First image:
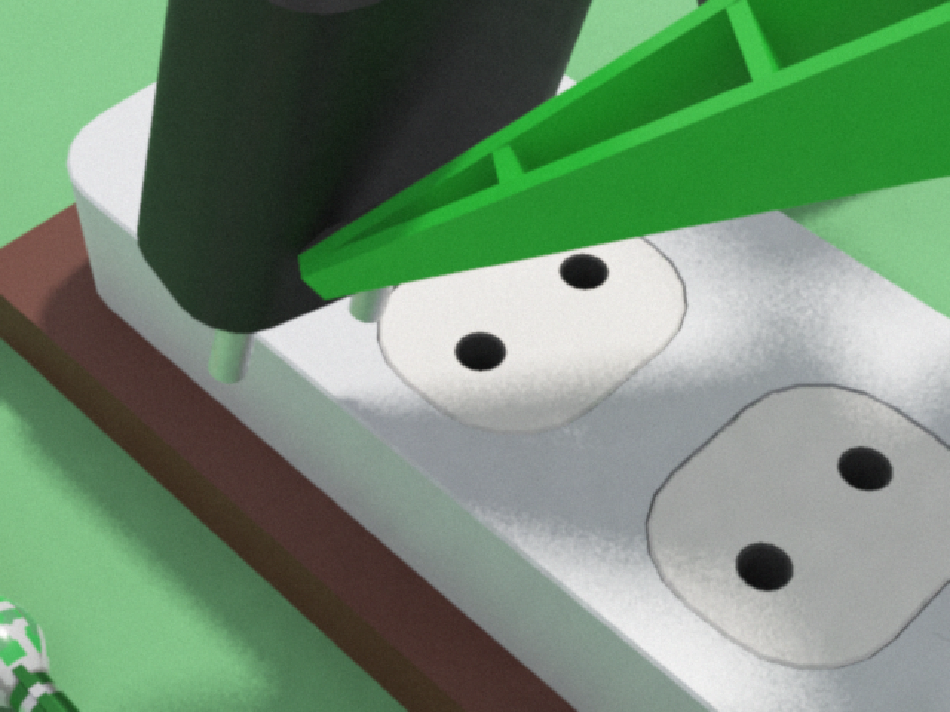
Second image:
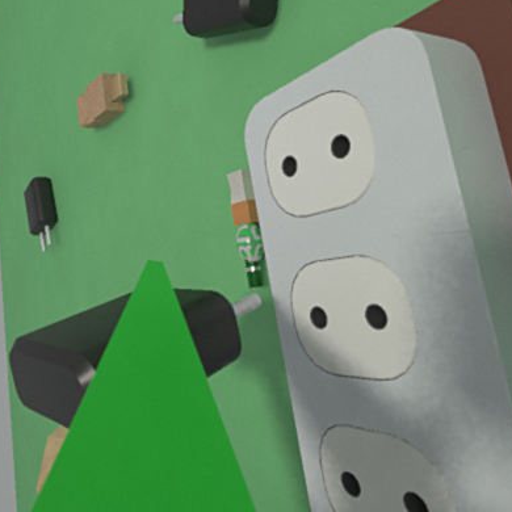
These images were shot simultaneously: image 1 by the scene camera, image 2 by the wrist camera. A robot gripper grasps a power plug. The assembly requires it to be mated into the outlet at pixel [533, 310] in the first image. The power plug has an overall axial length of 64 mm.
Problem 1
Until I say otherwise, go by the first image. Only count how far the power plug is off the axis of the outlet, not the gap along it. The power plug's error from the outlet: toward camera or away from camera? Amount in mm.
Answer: Toward camera, 15.2 mm.
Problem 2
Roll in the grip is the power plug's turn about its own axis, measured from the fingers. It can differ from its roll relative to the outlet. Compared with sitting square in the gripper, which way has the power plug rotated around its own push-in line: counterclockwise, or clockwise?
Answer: It has rotated counterclockwise, by 28 degrees.
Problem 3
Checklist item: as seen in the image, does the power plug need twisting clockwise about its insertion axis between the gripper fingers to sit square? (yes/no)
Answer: Yes
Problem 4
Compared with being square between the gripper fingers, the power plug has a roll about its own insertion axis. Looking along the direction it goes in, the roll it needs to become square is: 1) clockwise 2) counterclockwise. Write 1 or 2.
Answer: 1
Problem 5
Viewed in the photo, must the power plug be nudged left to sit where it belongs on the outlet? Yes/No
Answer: No
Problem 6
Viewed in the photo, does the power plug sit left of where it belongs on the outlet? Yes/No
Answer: Yes
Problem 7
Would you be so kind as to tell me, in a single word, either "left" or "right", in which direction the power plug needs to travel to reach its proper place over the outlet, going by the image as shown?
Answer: right
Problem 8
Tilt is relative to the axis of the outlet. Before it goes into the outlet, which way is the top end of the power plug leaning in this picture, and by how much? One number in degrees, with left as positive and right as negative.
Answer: -13°
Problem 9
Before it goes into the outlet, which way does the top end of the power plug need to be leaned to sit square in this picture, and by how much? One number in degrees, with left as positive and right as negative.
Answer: 13°
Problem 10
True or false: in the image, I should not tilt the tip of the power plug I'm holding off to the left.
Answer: True
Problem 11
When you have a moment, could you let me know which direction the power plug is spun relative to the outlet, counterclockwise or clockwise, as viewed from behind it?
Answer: Clockwise
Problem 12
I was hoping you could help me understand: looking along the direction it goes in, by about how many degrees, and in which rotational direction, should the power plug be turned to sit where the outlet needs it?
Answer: 8° counterclockwise
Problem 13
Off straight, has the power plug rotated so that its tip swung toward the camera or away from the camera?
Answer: Away from the camera
